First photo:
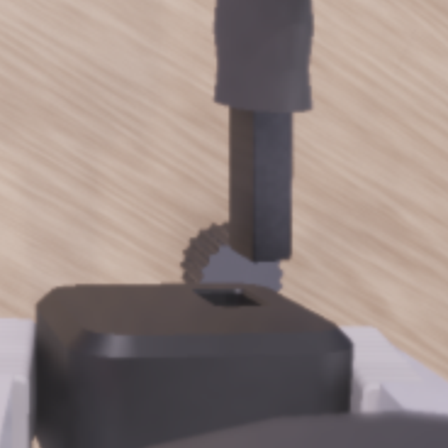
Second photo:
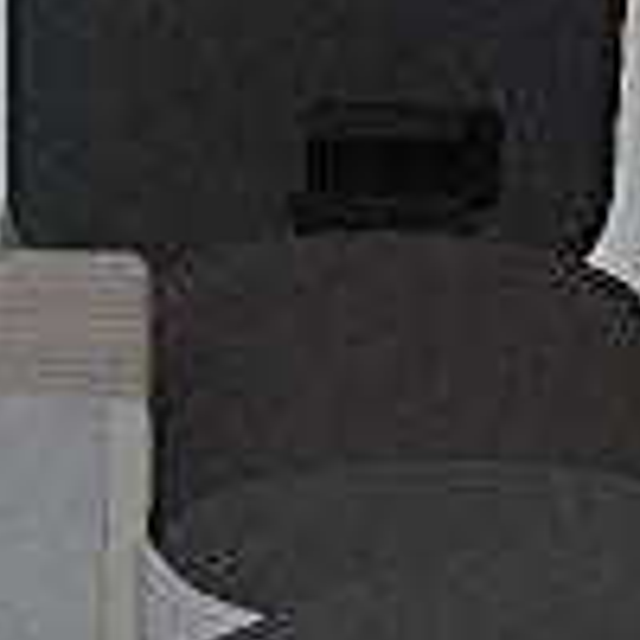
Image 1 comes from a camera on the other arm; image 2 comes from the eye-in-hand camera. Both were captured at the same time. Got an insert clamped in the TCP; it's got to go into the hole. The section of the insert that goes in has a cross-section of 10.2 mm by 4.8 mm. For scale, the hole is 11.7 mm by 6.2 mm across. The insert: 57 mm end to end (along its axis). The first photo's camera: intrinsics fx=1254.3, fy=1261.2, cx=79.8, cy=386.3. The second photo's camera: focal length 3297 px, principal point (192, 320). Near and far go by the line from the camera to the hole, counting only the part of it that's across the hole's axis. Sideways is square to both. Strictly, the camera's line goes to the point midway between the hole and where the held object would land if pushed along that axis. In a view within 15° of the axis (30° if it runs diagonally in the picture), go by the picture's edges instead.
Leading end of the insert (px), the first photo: (259, 254)
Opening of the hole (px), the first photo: (230, 297)
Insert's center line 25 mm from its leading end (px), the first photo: (260, 38)
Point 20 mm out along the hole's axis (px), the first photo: (237, 131)
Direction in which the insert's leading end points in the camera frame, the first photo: [0.03, 0.96, 0.29]
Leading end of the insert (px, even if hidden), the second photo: (371, 233)
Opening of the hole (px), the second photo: (405, 163)
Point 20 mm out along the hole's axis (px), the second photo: (446, 263)
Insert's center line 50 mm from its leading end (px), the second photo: (446, 501)
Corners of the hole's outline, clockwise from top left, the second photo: (309, 111), (506, 113), (501, 215), (305, 213)
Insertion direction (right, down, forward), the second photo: [-0.05, -0.31, 0.95]
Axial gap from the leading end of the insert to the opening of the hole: 5.6 mm
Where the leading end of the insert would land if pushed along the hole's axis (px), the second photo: (362, 206)
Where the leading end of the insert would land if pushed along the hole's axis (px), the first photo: (256, 300)
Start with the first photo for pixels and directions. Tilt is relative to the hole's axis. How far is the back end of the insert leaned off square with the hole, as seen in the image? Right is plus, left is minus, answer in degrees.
-2°
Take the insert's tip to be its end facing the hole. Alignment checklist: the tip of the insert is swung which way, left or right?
right
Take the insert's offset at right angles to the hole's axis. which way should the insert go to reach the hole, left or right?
left
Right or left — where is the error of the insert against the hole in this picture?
Right
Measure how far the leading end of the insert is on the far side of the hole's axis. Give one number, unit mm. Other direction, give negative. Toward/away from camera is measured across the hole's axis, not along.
-1.6
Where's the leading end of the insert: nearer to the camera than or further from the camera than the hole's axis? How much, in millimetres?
Nearer, 1.6 mm
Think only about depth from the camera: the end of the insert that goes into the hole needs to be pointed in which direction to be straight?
Toward the camera
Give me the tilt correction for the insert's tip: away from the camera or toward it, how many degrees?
Toward the camera, 3°
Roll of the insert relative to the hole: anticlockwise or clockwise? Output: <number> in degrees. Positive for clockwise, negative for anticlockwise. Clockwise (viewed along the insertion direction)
0
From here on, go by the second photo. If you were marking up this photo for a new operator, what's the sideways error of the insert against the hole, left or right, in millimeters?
Left, 3.3 mm
